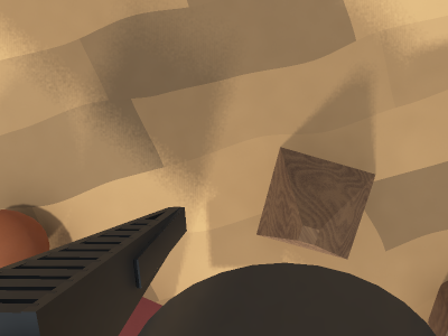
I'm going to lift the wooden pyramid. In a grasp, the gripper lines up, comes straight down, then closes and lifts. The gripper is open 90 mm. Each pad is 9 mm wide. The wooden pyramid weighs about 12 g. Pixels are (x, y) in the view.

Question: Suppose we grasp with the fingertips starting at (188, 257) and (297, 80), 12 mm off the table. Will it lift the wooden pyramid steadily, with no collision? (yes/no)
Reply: no
